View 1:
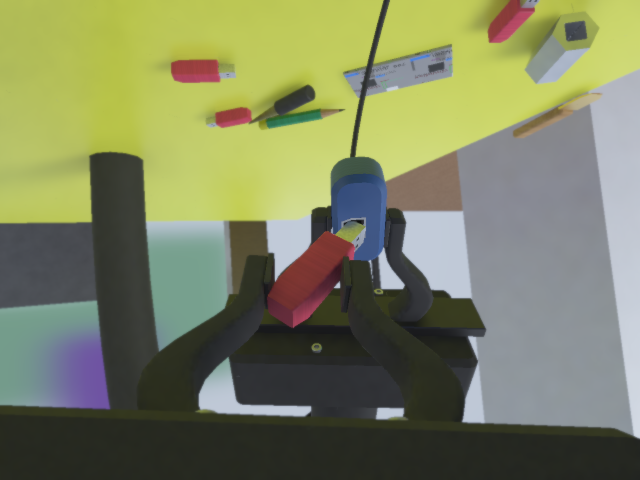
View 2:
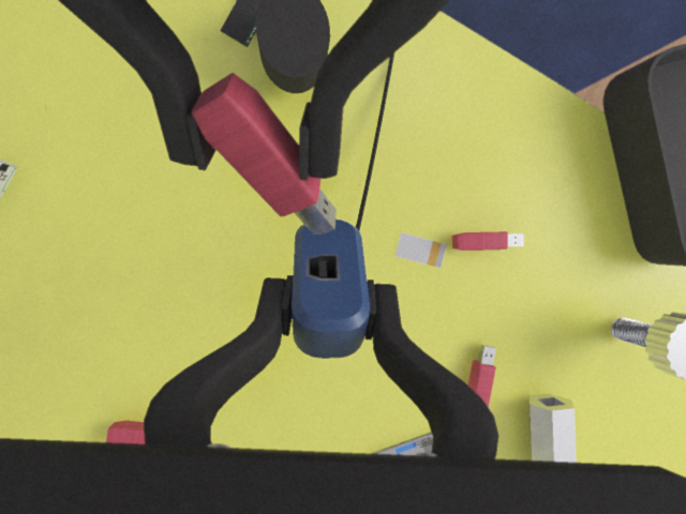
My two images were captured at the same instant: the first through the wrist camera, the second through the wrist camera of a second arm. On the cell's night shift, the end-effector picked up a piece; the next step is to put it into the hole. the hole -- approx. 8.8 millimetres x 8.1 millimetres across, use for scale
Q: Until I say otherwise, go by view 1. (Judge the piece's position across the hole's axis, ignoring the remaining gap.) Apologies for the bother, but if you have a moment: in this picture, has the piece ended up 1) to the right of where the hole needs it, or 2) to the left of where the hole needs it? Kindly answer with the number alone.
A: 1
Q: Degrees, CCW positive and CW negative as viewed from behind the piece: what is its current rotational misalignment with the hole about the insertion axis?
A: -7°
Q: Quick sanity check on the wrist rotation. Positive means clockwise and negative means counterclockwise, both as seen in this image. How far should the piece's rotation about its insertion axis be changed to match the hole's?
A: -7°
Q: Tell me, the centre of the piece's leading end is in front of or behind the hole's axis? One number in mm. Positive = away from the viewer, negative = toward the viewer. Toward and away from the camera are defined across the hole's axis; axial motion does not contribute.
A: -7.2
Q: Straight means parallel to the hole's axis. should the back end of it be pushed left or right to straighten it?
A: right
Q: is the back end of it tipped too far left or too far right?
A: left
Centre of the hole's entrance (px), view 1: [353, 228]
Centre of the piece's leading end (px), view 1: [356, 230]
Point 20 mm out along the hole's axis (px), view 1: [357, 261]
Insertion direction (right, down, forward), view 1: [0.01, -0.64, 0.77]
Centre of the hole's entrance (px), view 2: [322, 266]
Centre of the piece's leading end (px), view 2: [325, 223]
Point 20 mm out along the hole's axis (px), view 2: [325, 215]
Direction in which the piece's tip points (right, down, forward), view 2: [0.51, 0.56, 0.66]
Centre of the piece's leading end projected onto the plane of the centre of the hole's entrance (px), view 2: [323, 249]
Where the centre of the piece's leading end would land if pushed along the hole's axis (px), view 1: [354, 213]
